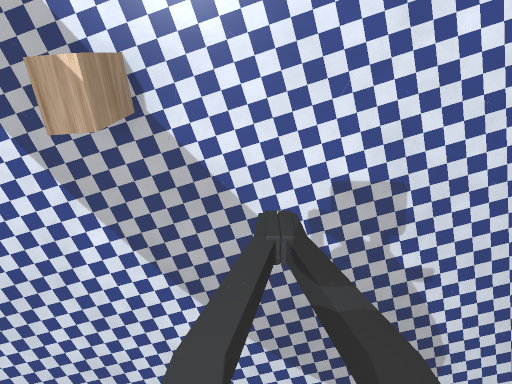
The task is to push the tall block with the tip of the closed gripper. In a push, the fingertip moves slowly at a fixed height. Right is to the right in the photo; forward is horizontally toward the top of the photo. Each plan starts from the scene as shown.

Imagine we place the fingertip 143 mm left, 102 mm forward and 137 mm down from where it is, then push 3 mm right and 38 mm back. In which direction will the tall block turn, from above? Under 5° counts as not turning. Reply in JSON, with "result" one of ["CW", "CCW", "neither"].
{"result": "neither"}

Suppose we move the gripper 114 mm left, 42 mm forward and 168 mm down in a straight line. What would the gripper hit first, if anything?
The tall block
